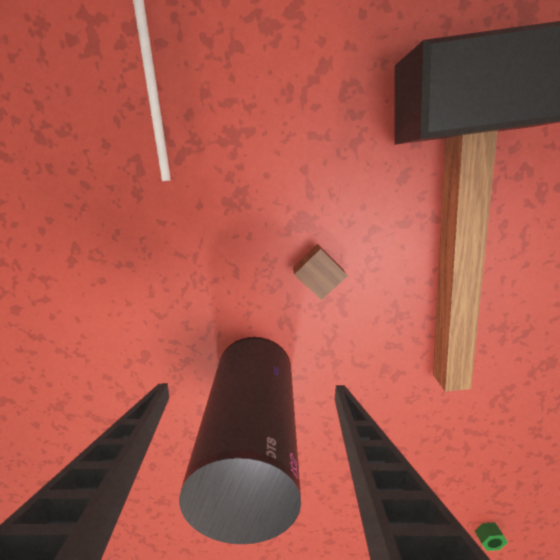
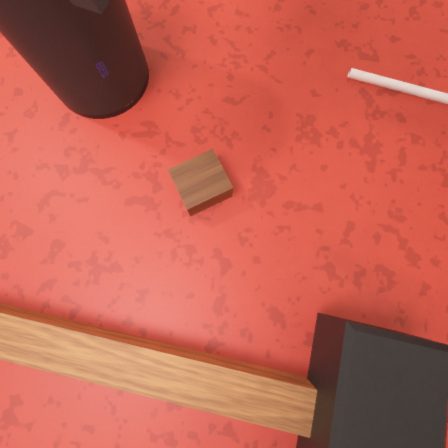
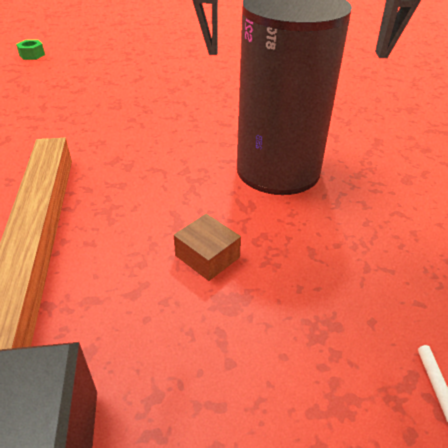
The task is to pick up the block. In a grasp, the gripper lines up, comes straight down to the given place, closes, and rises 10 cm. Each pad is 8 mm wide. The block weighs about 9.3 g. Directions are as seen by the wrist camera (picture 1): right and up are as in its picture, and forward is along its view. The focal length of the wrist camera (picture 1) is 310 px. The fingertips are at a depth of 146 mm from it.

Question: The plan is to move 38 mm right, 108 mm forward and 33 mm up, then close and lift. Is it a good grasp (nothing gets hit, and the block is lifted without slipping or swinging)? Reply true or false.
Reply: false

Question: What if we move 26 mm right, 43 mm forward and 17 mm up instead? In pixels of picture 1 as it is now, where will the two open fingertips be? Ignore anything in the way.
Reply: (237, 337) and (364, 338)

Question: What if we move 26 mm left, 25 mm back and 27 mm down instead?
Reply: (77, 484) and (278, 484)
